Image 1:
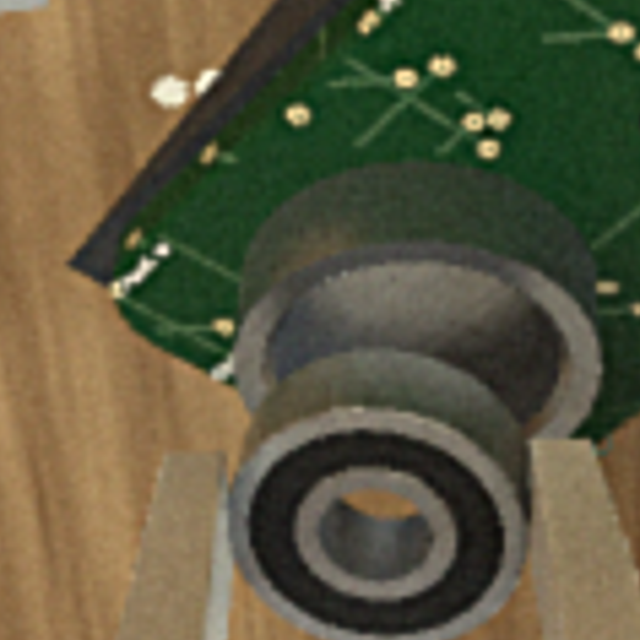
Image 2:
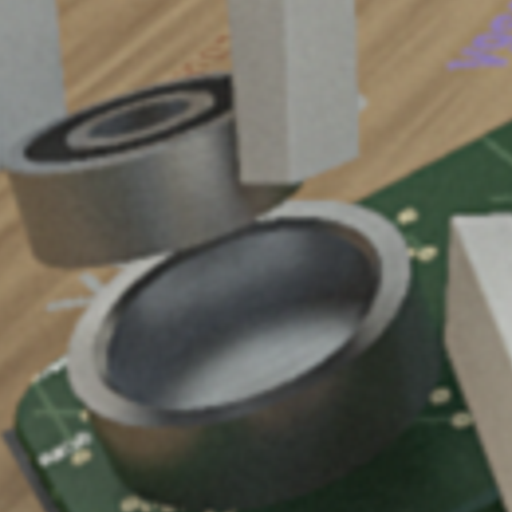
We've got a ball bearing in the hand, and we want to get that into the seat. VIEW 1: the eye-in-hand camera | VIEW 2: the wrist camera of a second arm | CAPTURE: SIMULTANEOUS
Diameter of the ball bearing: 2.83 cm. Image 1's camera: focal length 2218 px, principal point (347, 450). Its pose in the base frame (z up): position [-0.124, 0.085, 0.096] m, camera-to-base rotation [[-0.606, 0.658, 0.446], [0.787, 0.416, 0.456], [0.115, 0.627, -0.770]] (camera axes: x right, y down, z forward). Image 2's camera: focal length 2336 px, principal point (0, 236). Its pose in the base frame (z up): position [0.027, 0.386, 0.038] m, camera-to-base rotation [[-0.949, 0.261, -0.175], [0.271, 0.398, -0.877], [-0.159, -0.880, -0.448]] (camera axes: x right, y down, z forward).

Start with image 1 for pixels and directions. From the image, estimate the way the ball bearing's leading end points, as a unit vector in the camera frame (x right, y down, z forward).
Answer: [0.12, -0.57, 0.81]
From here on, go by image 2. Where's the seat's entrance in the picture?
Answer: (235, 308)
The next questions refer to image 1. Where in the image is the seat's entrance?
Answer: (416, 372)
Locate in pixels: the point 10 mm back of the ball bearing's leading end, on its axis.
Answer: (375, 536)
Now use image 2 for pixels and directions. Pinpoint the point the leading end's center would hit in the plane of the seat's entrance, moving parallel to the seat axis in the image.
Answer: (210, 311)
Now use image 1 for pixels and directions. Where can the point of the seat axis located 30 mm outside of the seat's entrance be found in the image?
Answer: (412, 617)
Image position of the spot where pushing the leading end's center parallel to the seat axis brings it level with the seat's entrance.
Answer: (389, 376)
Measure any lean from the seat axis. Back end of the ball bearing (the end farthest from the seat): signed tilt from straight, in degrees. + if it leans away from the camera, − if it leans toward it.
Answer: -15°
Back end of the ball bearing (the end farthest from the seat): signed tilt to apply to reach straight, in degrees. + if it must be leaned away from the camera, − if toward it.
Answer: 15°
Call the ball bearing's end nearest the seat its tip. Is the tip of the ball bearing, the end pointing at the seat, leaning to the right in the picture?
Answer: Yes
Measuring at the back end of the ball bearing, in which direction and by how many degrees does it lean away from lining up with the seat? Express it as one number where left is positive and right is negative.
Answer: +5°
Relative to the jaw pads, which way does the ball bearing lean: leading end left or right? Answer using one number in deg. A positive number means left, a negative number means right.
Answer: -7
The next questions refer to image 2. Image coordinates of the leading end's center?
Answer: (167, 212)
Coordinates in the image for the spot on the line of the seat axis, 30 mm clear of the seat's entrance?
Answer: (130, 63)
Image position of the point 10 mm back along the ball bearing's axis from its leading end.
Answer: (139, 118)
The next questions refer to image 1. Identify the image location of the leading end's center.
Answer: (386, 473)
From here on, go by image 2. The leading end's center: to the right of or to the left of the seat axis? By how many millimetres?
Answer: Left, 2 mm
